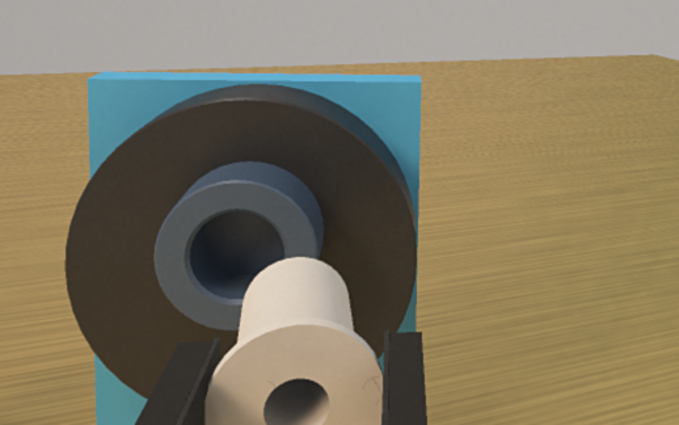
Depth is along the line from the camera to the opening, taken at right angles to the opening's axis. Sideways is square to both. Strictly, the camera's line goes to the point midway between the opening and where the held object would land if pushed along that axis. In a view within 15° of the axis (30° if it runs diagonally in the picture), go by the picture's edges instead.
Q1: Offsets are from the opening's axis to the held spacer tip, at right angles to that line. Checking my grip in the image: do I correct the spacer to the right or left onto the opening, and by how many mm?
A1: Left, 13 mm
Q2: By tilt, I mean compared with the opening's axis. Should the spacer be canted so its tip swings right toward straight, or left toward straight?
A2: Right
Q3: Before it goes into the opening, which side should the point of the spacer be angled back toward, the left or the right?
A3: It should be angled back toward the right.
